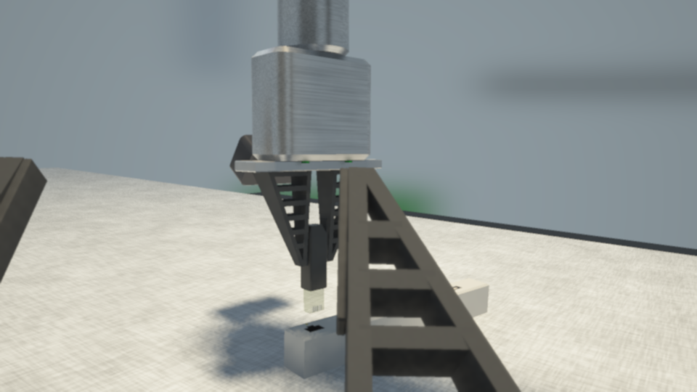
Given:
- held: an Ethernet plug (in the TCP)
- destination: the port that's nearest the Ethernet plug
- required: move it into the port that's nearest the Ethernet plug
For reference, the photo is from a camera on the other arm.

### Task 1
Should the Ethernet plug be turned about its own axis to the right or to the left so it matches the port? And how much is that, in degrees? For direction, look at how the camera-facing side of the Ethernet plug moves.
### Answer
1° left
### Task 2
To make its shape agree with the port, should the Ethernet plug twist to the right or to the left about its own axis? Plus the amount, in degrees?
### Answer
1° left
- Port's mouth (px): (314, 328)
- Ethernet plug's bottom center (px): (313, 310)
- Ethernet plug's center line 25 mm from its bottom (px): (313, 272)
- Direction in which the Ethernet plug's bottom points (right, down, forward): [0.00, 1.00, 0.09]
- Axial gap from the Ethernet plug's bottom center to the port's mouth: 11.7 mm
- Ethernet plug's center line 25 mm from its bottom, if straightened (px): (314, 273)
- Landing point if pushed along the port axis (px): (313, 328)
